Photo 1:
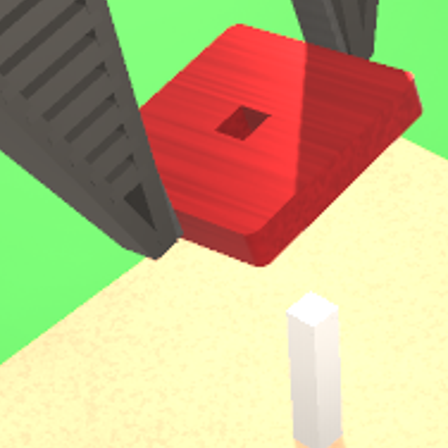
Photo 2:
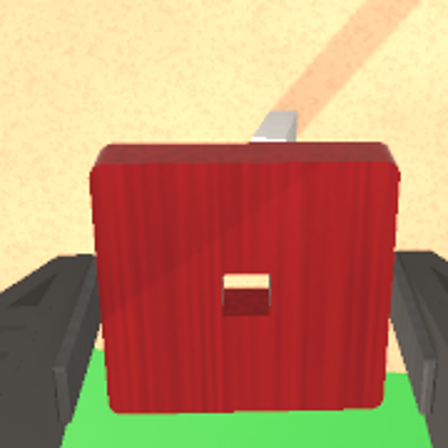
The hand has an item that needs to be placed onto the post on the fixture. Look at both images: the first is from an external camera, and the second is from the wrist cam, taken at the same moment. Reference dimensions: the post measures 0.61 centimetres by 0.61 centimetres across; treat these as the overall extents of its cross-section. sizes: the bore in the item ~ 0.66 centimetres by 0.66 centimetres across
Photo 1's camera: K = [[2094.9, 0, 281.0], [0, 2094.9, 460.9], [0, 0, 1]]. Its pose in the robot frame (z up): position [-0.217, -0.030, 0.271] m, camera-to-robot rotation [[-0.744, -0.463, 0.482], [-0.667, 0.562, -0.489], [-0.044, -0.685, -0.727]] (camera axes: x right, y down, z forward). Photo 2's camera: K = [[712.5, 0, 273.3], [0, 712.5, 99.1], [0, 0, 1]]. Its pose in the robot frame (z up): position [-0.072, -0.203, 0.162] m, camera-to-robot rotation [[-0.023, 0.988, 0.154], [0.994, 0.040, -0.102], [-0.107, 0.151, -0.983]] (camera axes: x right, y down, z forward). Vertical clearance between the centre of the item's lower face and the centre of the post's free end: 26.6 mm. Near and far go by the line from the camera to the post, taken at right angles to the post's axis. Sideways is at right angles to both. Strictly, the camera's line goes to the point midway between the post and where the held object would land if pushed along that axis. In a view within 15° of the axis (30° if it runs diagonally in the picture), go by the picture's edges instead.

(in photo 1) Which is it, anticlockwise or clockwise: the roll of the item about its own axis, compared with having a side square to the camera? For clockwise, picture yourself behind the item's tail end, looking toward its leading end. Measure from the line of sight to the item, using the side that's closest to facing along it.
Anticlockwise
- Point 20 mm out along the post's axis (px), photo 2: (252, 185)
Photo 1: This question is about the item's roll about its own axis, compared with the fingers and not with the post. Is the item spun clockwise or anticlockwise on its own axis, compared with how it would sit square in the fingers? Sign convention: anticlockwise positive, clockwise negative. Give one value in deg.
0
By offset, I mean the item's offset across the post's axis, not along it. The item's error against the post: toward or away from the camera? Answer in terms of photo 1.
Away
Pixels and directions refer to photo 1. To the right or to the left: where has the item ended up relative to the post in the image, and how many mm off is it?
To the left, 7.8 mm
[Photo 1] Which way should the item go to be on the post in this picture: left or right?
right
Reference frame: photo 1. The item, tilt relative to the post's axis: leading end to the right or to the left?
Right
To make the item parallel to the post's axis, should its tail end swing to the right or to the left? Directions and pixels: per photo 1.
Right
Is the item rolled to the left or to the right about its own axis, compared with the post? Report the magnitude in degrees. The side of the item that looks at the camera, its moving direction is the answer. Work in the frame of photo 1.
Right, 1 degree
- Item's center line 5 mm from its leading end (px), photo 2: (246, 287)
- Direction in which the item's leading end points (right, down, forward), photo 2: [-0.04, -0.34, 0.94]
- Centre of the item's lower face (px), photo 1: (255, 156)
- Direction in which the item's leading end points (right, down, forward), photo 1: [0.28, 0.67, 0.69]
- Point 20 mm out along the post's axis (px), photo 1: (308, 215)
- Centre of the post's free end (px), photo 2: (267, 155)
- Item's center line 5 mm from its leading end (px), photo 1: (245, 132)
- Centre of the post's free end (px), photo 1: (312, 309)
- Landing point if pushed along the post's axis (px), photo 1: (263, 282)
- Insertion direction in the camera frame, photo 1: [0.04, 0.69, 0.73]
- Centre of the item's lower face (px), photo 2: (246, 268)
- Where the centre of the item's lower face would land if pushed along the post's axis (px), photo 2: (267, 212)
